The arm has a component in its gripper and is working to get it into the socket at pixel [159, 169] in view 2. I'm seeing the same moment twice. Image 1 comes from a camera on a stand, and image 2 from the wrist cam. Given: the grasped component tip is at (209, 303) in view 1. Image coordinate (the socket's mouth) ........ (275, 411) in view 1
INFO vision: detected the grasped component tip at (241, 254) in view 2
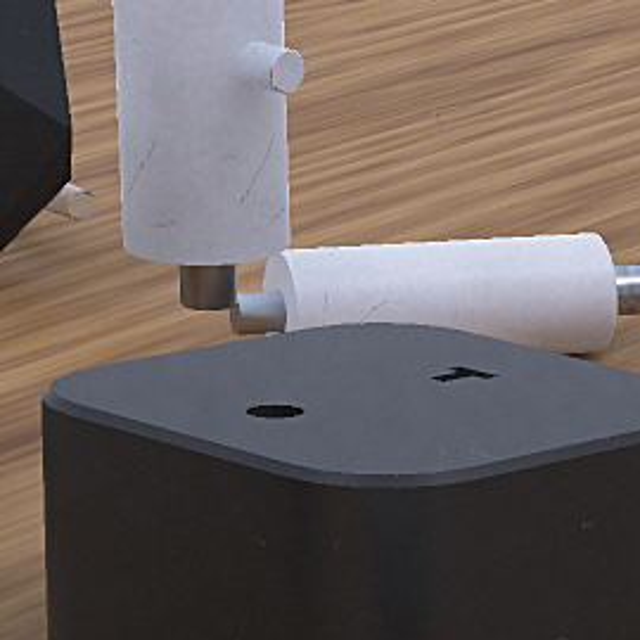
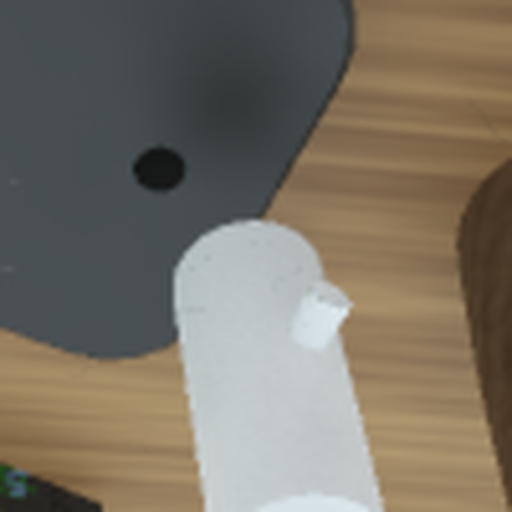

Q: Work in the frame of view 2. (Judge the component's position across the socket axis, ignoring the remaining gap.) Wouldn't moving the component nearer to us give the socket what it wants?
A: Yes

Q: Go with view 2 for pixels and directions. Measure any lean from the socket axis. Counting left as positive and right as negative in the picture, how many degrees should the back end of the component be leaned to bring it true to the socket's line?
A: 4°

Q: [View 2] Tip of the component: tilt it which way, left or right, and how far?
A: 4° to the right

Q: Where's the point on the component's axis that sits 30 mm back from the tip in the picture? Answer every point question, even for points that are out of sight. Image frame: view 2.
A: (284, 464)

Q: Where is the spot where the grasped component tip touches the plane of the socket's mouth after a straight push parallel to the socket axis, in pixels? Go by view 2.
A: (237, 191)

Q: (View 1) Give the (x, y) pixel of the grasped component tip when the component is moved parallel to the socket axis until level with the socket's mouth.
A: (211, 427)

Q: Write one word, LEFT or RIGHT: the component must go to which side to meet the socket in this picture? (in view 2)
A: LEFT

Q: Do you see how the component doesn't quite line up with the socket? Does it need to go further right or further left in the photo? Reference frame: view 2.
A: It needs to go further left.

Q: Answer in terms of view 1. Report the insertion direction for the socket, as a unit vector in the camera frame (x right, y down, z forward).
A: [-0.04, 0.96, 0.28]

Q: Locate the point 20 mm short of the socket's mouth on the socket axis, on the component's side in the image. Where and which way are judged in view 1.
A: (272, 175)

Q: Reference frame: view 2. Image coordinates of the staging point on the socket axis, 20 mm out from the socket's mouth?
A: (162, 294)
